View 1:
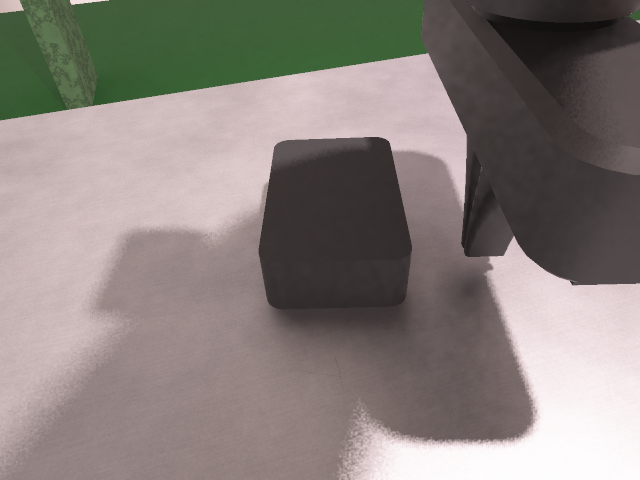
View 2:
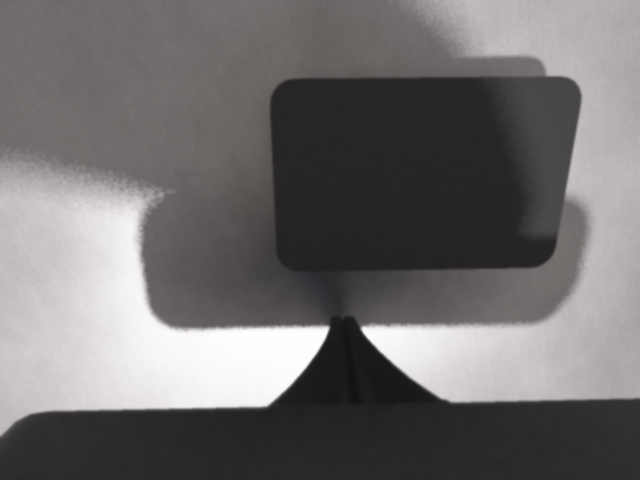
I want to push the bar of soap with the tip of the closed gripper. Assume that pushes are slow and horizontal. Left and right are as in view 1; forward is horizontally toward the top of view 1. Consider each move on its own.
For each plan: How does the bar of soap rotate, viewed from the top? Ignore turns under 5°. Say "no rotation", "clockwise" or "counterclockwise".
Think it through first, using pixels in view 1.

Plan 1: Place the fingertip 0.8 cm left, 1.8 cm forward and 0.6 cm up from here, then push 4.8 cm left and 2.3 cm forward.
Center of mass: (333, 213)
Path: (454, 210) to (338, 182)
Looking along the push, its line passes 1.9 cm right of the center of mass.
Pushing on the right turns it counterclockwise.
Answer: counterclockwise

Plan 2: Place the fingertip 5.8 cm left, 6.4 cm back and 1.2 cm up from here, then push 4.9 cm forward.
Center of mass: (333, 213)
Path: (341, 380) to (337, 258)
Looking along the push, its line passes 0.1 cm right of the center of mass.
That leaves almost no lever to turn it.
Answer: no rotation

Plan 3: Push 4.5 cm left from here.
Center of mass: (333, 213)
Path: (482, 250) to (368, 253)
Looking along the push, its line passes 2.1 cm left of the center of mass.
Pushing on the left turns it clockwise.
Answer: clockwise

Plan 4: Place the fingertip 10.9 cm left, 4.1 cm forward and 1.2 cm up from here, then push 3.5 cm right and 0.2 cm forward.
Center of mass: (333, 213)
Path: (221, 176) to (298, 171)
Looking along the push, its line passes 2.3 cm left of the center of mass.
Pushing on the left turns it clockwise.
Answer: clockwise

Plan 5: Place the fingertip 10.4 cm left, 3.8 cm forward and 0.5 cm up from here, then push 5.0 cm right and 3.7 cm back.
Center of mass: (333, 213)
Path: (234, 193) to (346, 244)
Looking along the push, its line passes 1.4 cm right of the center of mass.
Pushing on the right turns it counterclockwise.
Answer: counterclockwise
